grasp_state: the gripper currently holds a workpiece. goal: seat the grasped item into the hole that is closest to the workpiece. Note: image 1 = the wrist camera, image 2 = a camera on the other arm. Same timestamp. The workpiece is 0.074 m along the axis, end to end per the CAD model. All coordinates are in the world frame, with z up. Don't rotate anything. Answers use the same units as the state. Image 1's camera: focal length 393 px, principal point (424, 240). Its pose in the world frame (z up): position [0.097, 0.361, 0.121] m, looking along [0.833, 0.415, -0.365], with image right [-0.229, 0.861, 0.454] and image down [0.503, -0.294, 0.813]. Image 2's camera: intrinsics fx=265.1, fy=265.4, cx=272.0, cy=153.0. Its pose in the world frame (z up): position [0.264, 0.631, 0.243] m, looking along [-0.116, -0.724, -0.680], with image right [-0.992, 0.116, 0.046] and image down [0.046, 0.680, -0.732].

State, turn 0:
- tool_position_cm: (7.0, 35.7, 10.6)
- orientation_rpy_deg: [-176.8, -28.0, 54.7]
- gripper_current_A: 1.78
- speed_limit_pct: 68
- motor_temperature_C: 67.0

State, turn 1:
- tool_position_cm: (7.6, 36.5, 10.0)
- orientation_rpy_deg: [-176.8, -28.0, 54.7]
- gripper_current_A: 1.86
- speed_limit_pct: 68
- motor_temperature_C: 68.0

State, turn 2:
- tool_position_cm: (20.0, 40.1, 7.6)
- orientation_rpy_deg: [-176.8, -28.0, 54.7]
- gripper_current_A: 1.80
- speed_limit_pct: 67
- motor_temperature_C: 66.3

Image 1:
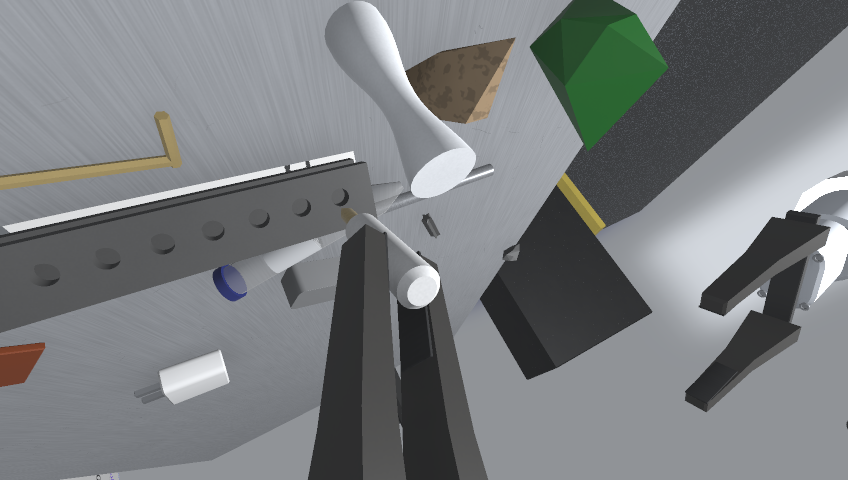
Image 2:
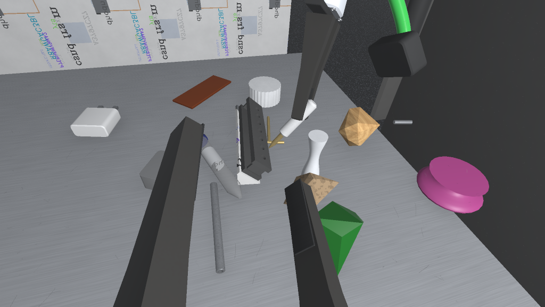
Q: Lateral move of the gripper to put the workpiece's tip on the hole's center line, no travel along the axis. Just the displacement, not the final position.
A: (-0.1, 0.4, -0.1)

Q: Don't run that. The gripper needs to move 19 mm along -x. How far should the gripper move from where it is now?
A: (-1.9, 0.0, 0.0)

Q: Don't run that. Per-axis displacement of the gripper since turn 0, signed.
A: (13.0, 4.4, -3.0)
